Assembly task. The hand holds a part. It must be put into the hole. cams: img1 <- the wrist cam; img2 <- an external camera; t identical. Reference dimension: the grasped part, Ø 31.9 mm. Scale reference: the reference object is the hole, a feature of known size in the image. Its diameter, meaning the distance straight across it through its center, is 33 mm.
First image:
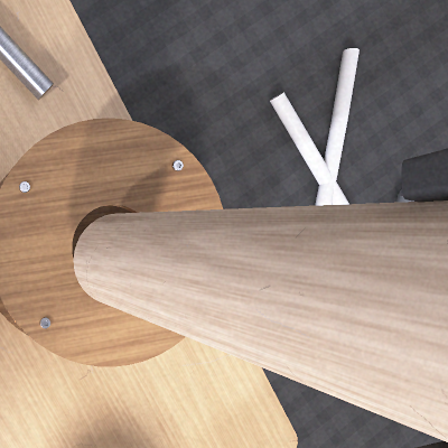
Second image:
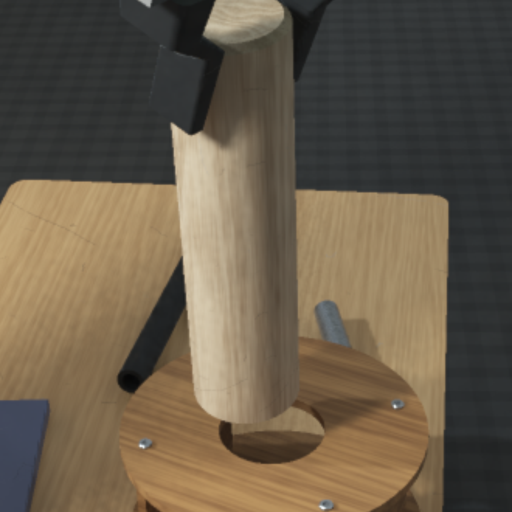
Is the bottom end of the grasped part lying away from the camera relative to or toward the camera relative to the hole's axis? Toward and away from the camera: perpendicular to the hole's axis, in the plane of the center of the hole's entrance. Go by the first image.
toward

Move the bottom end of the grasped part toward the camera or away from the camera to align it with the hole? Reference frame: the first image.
away

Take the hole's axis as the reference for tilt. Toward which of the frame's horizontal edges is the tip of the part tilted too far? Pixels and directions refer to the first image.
Toward the top edge

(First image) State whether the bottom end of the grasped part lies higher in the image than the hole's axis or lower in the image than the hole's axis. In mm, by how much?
4.2 mm lower

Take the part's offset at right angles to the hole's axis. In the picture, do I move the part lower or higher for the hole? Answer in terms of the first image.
Move it higher in the picture.

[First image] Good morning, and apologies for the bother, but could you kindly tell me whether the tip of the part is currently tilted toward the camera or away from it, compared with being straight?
Toward

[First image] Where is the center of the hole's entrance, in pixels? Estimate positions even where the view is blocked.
[113, 247]

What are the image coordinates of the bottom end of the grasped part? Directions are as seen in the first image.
[114, 259]

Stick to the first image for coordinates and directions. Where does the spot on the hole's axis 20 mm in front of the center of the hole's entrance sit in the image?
[135, 245]

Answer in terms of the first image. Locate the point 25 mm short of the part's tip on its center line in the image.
[149, 265]

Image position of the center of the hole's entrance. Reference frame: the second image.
[271, 429]

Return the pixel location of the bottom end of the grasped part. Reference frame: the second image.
[247, 390]

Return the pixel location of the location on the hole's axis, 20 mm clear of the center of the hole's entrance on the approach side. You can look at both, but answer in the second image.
[270, 377]

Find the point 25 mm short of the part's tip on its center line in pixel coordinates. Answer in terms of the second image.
[243, 328]

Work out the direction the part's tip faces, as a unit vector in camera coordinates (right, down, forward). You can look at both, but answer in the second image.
[0.05, 0.77, 0.63]

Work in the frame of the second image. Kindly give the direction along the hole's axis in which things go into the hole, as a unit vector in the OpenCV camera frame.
[0.04, 0.83, 0.55]

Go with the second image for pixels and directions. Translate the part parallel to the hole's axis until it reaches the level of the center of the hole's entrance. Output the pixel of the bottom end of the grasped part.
[248, 430]

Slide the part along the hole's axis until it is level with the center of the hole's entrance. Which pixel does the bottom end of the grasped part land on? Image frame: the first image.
[99, 259]

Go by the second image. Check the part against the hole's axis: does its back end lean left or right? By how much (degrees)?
1 degree left
